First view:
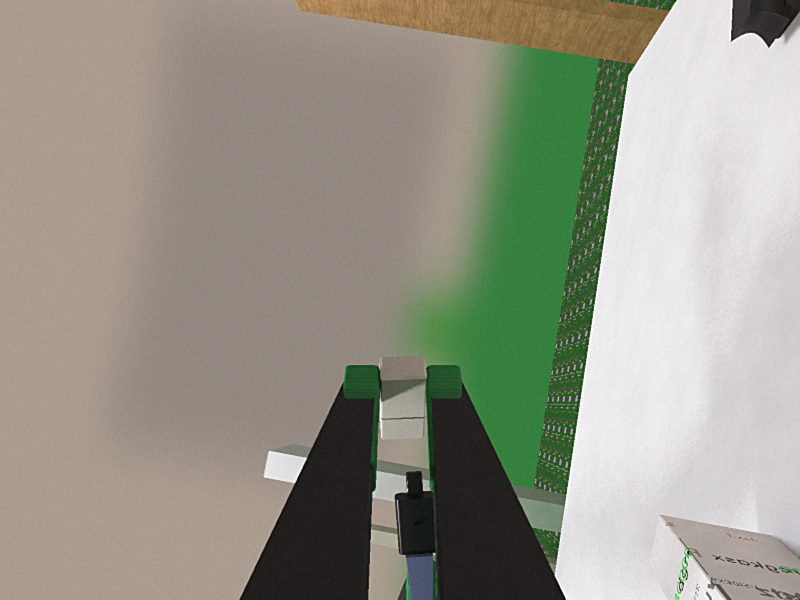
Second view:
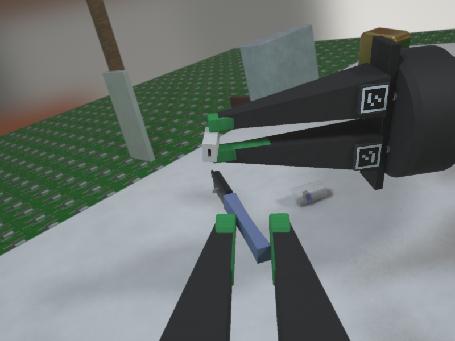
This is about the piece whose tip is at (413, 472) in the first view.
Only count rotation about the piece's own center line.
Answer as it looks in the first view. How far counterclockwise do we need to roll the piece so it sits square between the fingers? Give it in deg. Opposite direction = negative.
-1

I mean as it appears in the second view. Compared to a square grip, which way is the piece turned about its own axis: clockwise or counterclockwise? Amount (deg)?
1 deg clockwise
